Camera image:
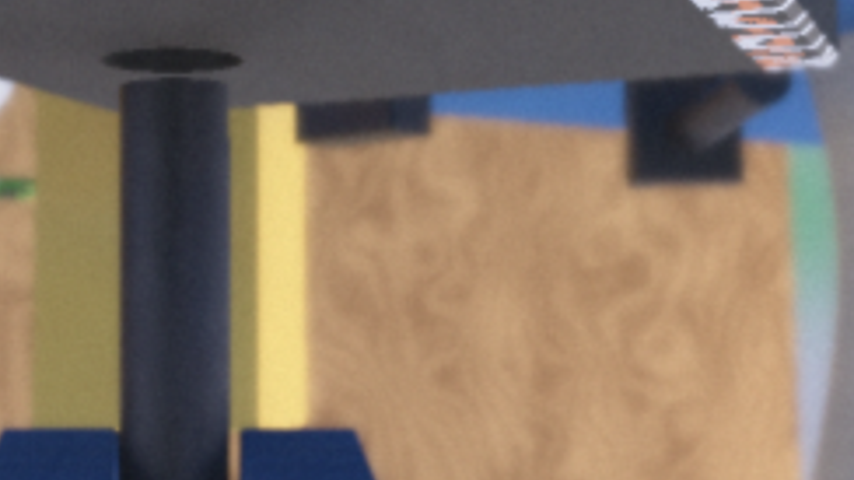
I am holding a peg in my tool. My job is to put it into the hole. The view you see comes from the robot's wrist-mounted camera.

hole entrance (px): (171, 61)
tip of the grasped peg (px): (174, 86)
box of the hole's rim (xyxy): [100, 47, 242, 73]
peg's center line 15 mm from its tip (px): (174, 296)
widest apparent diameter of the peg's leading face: 110 px
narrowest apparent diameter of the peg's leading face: 18 px
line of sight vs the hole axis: 80°
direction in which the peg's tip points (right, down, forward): [0.00, -0.99, 0.13]
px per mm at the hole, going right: 13.9
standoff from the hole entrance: 2 mm
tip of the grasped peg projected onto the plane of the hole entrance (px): (175, 61)
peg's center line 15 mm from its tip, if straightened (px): (174, 296)
